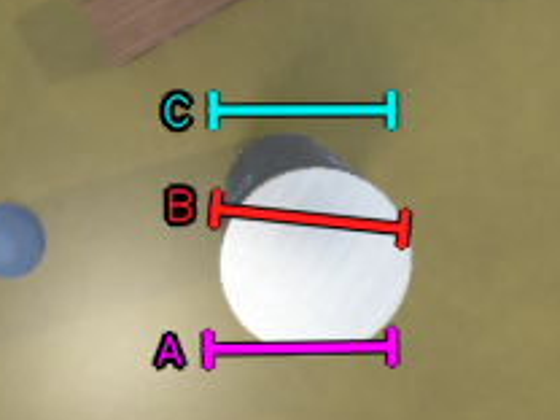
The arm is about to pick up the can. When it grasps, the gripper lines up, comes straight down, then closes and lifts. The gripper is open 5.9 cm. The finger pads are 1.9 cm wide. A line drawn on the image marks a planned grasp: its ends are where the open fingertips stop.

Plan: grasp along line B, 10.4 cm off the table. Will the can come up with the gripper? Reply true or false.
true
